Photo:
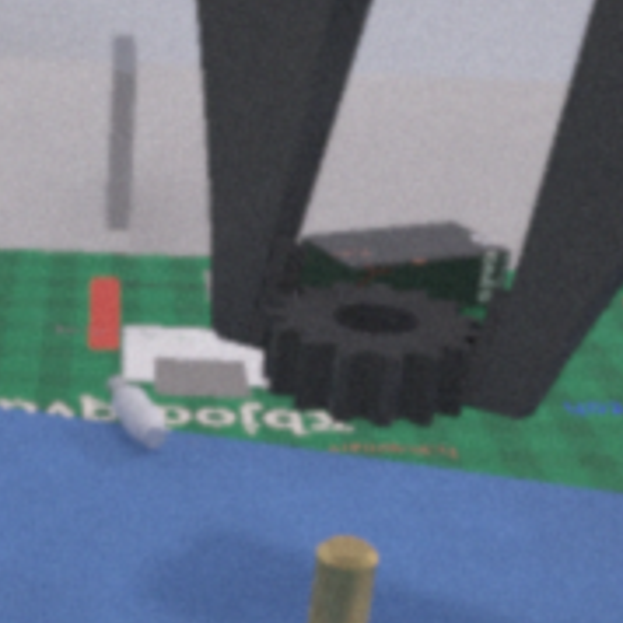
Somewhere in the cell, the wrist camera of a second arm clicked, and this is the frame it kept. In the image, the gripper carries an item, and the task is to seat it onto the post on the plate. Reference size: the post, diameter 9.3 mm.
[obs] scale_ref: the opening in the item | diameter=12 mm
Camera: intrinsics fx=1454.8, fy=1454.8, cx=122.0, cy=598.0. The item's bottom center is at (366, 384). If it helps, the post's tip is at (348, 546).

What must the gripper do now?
Shift the item 1 mm to the far side. Then slide it straight on.

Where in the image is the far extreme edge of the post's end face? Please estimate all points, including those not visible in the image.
(349, 535)

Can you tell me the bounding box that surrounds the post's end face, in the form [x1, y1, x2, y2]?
[325, 535, 370, 557]

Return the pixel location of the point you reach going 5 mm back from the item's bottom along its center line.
(371, 350)

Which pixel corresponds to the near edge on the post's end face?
(346, 556)

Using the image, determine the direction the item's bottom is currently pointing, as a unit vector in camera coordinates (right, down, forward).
[-0.04, 0.85, 0.52]

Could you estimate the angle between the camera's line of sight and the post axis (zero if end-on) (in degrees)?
62°

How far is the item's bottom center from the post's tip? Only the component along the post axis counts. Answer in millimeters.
26 mm

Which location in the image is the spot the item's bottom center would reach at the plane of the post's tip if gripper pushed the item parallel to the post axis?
(343, 548)

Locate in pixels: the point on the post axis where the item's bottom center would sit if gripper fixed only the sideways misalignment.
(371, 382)
